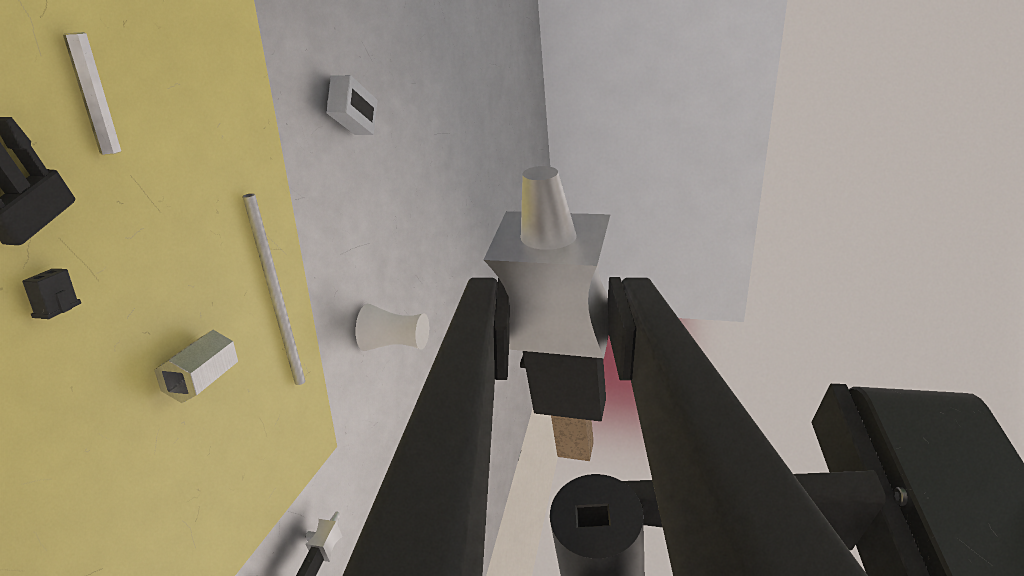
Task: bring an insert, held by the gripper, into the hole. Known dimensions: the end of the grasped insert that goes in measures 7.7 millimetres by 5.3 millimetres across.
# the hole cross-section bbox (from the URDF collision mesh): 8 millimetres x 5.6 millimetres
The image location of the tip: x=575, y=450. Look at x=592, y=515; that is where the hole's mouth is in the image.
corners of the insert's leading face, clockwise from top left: x=562, y=439, x=593, y=443, x=590, y=461, x=557, y=457
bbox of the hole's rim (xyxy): [576, 504, 609, 526]
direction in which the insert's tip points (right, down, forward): [0.14, 0.76, 0.64]
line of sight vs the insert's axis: 36°
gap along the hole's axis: 27.2 mm
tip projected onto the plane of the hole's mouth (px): x=583, y=512
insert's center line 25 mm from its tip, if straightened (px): x=566, y=378
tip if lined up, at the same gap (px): x=585, y=452
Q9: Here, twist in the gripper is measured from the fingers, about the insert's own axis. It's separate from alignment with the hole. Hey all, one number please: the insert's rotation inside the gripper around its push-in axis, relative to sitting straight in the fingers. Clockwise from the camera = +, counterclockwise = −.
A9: 14°
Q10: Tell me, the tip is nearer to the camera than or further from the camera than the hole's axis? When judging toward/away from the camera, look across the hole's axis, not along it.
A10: further
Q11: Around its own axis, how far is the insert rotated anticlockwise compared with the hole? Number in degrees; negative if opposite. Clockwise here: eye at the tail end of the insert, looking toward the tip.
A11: -14
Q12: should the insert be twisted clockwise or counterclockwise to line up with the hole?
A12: counterclockwise
